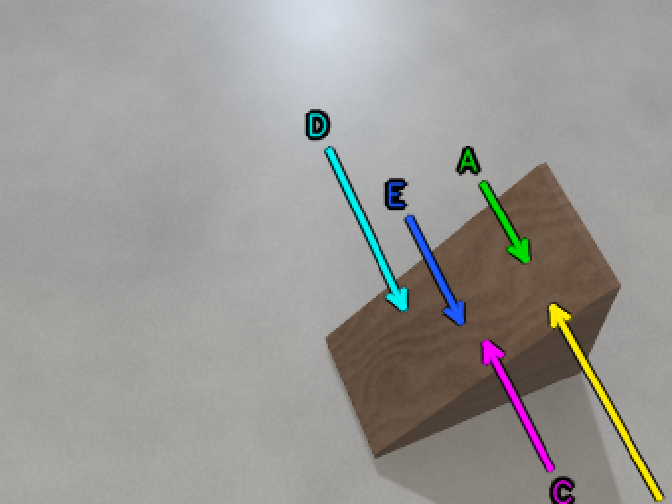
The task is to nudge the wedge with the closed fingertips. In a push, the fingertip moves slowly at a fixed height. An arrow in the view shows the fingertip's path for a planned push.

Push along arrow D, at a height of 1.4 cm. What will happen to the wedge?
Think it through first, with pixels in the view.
The push goes from [329, 150] to [403, 307].
In the view, it goes mostly down.
The center of mass is at [486, 318].
The push's line passes left of the center of mass.
Pushing down, left of the center of mass, turns it counterclockwise.
Answer: It slides, and turns counterclockwise by about 20° (seen from above).
